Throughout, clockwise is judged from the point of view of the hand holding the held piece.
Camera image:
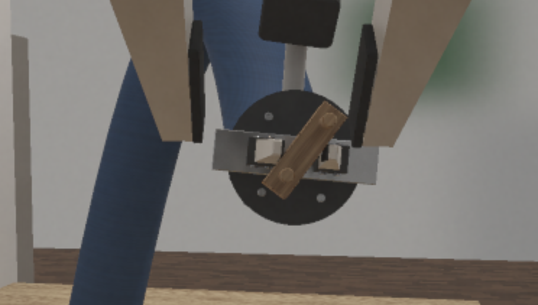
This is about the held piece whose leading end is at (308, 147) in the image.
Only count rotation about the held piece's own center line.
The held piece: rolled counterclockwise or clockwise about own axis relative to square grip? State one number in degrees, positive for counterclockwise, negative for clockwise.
32
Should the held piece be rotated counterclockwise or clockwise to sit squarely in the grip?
Clockwise
